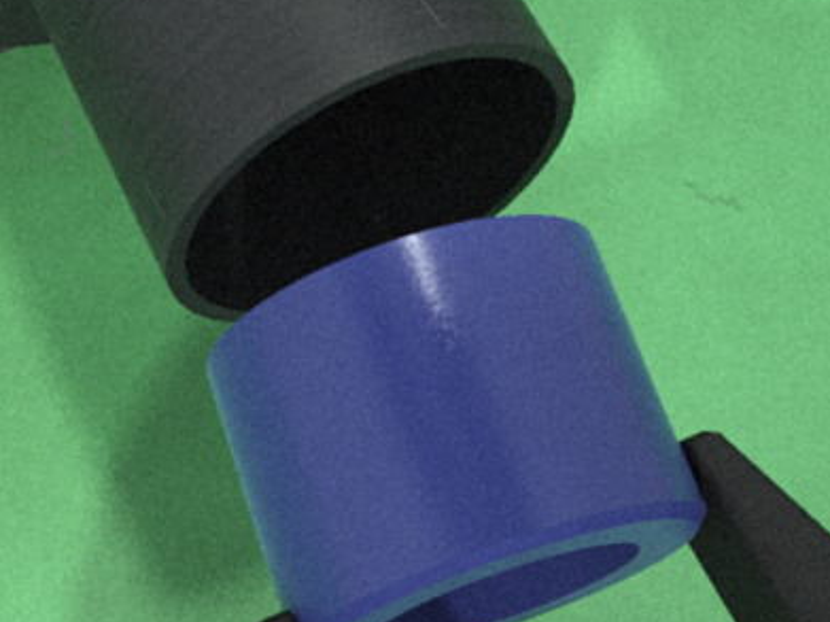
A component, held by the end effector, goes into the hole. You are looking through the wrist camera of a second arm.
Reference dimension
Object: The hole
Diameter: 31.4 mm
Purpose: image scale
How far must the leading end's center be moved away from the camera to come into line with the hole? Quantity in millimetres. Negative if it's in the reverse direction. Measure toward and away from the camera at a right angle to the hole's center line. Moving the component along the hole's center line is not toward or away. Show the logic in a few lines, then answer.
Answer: Leading end at (401, 312), hole at (374, 192)
Gap along the axis ≈ 10.6 mm
Pushed straight in, it lands at (338, 195)
Its miss has a component of 14.6 px nearer to the camera
Scale that way ≈ 5.77 px/mm
Offset = 14.6 / 5.77 = 2.5 mm
=> 2.5

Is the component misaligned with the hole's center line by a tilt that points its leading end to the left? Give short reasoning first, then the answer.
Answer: Leading end at (401, 312)
20 mm back along its center line: (497, 576)
If it were straight, that would be at (534, 555)
The difference has a component of 42.8 px to the left
At about 14.8 px/mm, that's 42.8 / 14.8 = 2.9 mm
Its tail end leans asin(2.9 / 20) = 8° that way, so its leading end points to the right
=> no

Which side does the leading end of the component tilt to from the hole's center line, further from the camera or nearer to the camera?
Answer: nearer

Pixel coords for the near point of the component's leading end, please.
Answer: (363, 251)

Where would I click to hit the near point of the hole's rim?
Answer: (328, 105)

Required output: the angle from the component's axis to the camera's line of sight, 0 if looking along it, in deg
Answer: 72°

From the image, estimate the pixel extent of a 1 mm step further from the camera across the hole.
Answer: 5.7

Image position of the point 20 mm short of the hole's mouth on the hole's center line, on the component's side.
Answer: (498, 414)

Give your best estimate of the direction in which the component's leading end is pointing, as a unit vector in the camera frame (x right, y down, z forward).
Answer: [-0.29, -0.87, 0.40]
